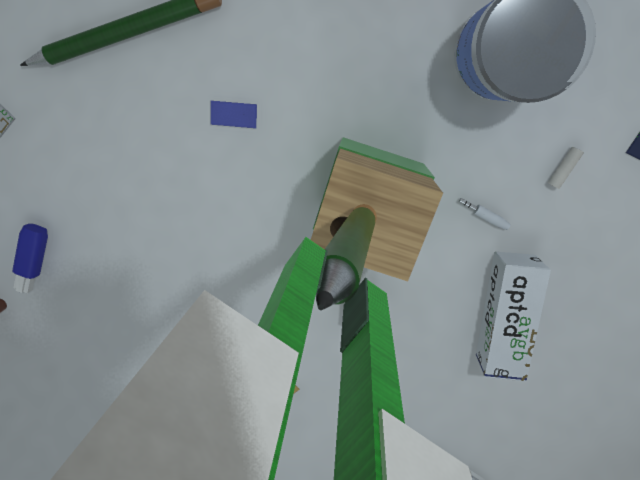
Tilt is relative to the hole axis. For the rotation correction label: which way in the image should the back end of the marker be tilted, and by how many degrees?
Right, 4°

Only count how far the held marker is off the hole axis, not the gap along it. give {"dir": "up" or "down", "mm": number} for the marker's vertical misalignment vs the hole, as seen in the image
{"dir": "up", "mm": 9.6}

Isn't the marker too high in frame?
Yes

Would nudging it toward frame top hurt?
Yes

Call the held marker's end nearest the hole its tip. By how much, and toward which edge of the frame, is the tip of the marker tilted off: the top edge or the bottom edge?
7° toward the bottom edge

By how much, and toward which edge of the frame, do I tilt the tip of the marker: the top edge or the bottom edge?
7° toward the top edge

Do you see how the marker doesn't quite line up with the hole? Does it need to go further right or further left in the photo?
It needs to go further left.

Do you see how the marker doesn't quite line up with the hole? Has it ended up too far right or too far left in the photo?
It's ended up too far right.
